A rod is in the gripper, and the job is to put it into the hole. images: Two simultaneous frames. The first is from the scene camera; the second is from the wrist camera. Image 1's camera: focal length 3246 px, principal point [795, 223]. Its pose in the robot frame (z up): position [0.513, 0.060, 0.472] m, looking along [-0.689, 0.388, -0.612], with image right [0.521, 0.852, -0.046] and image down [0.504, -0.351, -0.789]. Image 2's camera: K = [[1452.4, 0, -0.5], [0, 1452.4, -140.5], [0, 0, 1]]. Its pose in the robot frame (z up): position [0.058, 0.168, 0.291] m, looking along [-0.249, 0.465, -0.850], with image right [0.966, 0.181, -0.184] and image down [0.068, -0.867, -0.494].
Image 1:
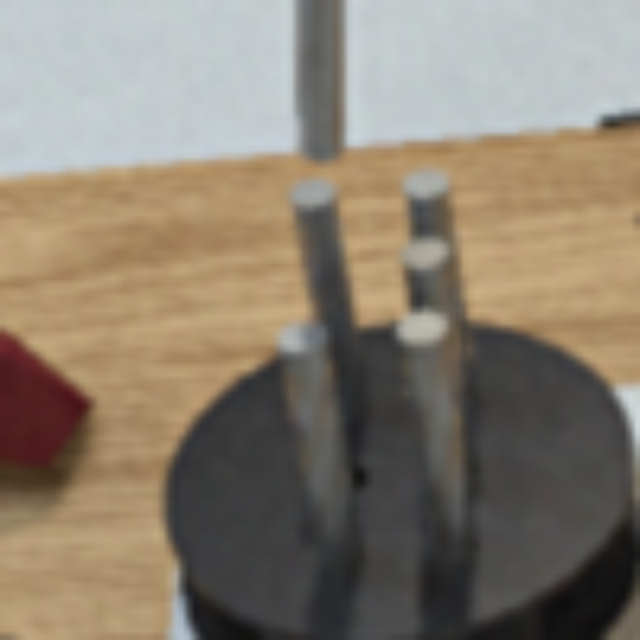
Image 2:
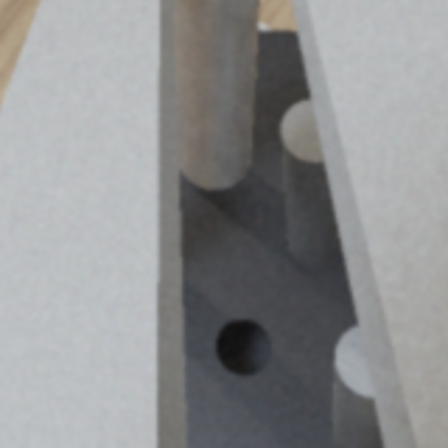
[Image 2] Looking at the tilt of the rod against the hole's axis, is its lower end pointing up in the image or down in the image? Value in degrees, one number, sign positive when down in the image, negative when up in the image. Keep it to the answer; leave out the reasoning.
+6
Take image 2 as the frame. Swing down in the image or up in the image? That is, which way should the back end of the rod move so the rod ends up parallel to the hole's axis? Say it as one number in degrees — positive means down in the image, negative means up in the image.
+6
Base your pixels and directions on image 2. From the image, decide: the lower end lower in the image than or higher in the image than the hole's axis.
Higher
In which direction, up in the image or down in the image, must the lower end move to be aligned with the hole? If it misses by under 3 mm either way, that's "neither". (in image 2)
Down
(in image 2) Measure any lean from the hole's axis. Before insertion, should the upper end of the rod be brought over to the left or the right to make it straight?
left
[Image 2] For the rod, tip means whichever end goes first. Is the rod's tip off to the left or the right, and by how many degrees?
The left, 4°
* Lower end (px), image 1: [321, 148]
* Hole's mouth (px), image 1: [345, 480]
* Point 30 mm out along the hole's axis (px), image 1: [325, 366]
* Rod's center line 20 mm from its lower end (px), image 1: [320, 59]
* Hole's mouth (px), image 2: [243, 347]
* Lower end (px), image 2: [213, 155]
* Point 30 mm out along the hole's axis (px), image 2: [235, 305]
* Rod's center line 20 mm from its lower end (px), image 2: [214, 80]
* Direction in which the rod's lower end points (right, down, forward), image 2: [0.11, 0.59, 0.80]
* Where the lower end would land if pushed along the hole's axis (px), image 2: [241, 304]
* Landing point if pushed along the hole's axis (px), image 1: [374, 464]
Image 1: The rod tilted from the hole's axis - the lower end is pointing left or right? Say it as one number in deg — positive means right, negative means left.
-7
